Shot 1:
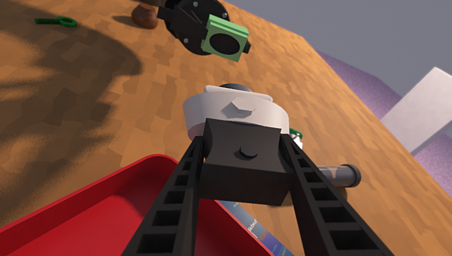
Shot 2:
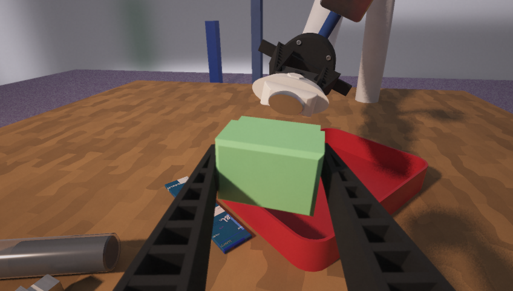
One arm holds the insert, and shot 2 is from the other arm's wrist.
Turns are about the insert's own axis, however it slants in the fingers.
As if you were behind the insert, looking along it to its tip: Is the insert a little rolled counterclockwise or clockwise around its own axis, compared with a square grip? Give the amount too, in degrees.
Clockwise, 13°
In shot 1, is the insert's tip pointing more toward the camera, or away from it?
Away
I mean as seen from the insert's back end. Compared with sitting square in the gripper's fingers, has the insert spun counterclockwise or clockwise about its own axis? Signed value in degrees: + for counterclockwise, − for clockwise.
-13
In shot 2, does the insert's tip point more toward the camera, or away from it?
Toward
